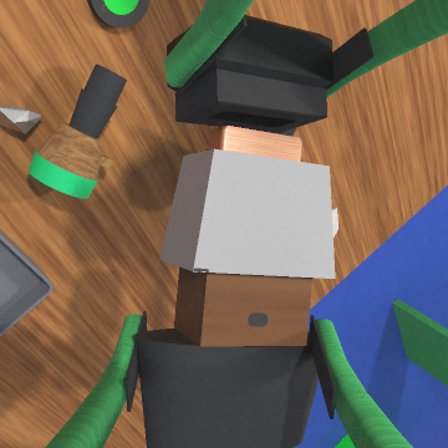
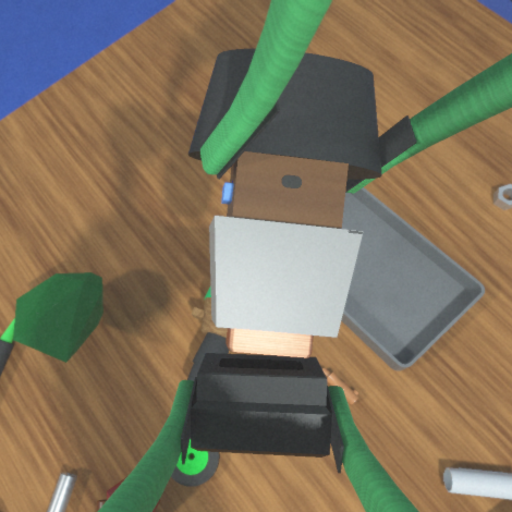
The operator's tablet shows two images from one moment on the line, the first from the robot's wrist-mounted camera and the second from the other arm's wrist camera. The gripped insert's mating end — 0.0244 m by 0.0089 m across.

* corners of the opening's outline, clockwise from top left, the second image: (220, 357), (300, 360), (304, 370), (218, 367)
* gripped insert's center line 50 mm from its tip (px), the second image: (284, 180)
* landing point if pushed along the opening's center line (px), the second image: (267, 368)
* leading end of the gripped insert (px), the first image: (257, 133)
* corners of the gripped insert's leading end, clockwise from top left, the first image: (211, 129), (224, 125), (302, 138), (285, 141)
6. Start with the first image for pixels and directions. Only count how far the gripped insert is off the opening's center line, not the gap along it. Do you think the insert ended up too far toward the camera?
Yes
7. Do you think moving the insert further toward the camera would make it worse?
Yes
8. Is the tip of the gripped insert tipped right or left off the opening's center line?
right
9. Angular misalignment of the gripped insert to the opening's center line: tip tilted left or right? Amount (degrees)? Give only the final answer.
right, 7.2 deg
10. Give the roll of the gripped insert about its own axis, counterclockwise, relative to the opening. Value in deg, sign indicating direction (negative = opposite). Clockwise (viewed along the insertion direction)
+8.6
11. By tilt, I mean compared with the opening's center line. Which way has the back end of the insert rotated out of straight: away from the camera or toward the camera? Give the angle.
Away from the camera, 2.5°
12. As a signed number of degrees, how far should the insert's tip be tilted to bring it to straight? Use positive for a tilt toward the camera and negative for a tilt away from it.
-2.5°
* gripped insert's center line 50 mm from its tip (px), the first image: (239, 320)
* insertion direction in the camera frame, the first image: [-0.03, -1.00, 0.07]
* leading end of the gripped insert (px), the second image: (267, 352)
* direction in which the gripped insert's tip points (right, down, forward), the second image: [-0.09, 0.99, 0.04]
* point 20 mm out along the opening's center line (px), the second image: (262, 299)
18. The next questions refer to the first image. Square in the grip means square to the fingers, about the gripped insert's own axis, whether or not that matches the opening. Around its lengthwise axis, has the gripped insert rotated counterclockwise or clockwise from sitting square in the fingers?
clockwise
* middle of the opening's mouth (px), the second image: (260, 363)
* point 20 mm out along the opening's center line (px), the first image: (254, 191)
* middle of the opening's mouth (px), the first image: (251, 120)
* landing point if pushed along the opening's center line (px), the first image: (256, 115)
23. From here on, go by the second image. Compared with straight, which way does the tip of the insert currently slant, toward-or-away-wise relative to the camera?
Toward the camera
